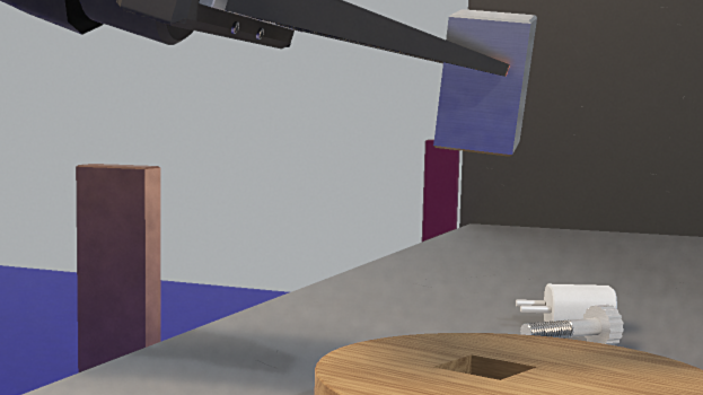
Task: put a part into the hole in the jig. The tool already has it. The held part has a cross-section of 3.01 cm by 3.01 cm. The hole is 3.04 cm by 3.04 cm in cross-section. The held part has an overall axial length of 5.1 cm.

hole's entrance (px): x=485, y=366
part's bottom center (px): x=477, y=145
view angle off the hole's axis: 77 degrees
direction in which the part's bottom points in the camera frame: [-0.05, 0.95, 0.31]
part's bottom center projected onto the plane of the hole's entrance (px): x=468, y=363

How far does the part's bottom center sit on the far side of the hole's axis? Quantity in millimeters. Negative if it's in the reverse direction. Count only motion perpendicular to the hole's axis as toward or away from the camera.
4

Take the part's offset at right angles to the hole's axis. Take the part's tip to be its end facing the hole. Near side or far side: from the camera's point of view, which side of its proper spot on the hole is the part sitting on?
Far side

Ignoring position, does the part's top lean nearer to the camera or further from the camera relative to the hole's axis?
nearer

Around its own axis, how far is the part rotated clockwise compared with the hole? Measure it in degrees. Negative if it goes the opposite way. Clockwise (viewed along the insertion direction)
-24

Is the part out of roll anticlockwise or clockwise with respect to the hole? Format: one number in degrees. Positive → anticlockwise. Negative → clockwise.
24
